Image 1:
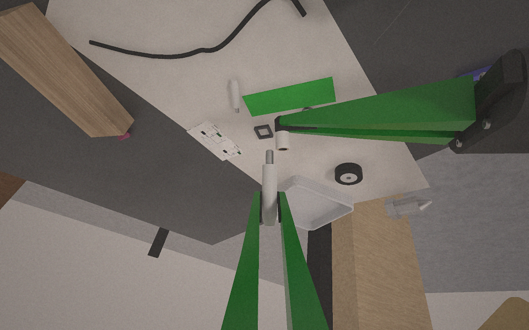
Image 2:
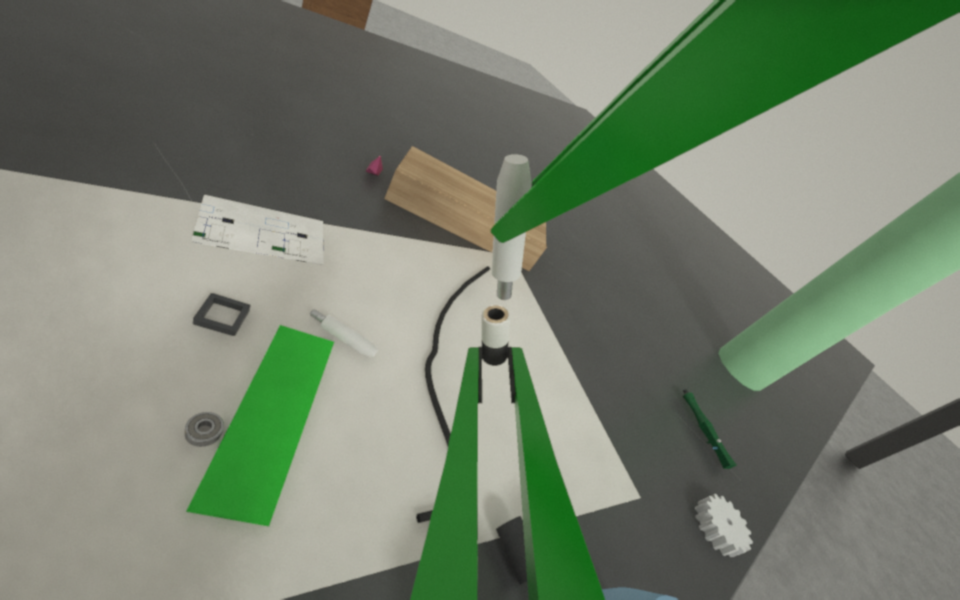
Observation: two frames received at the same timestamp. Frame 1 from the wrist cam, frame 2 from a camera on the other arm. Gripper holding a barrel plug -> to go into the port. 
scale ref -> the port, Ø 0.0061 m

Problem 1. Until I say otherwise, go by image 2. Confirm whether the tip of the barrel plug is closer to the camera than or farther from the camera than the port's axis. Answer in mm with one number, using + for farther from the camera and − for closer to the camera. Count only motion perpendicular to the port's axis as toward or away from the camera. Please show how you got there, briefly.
Image 2: tip at (503, 296), port at (496, 314)
Image 1: tip at (269, 150), port at (282, 149)
Let g be the gap along the axis, d the offset away from image 2's camera, and s the offset to the right in image 2
s ≈ 2.5 mm
In image 2 it looks 6.3 mm out along the axis: 0.71 g + 0.7 d - 0.01 s = 6.3
In image 1 it looks -9.2 mm across the axis (right is positive): -0.97 d - 0.24 s = -9.2
Solving: g = 0.2 mm, d = 8.9 mm
Final answer: 8.9
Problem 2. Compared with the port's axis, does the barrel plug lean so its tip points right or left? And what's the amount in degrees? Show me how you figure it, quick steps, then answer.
Tip at (503, 296)
50 mm back along its center line: (515, 163)
If it were straight, that would be at (510, 165)
The difference has a component of 5.4 px right
At about 3.54 px/mm, that's 5.4 / 3.54 = 1.5 mm
Its back end leans asin(1.5 / 50) = 2° that way, so its tip points left
Final answer: 2° left
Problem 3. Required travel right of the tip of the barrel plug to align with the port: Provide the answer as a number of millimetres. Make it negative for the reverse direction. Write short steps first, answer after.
Tip at (503, 296), port at (496, 314)
Gap along the axis ≈ 0.2 mm
Pushed straight in, it lands at (503, 297)
Its miss has a component of 7.1 px right
Scale that way ≈ 2.82 px/mm
Offset = 7.1 / 2.82 = 2.5 mm
Final answer: -2.5
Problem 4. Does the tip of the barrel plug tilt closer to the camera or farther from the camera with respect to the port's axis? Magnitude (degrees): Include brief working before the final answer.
If it were straight, the barrel plug would be seen about 48° from end-on
It's seen about 50° from end-on
Its back end leans 50 - 48 = 2° farther from the camera, so its tip points closer to the camera
Final answer: 2° closer
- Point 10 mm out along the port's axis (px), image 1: (283, 163)
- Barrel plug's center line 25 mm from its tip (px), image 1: (269, 185)
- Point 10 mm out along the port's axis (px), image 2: (496, 292)
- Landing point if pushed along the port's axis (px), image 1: (269, 149)
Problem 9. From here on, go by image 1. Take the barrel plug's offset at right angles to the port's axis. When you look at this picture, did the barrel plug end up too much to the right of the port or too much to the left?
left
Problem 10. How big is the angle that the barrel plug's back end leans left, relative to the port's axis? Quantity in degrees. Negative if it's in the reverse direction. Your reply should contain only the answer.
2
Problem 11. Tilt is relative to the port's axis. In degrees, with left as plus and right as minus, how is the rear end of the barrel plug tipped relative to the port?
+2°
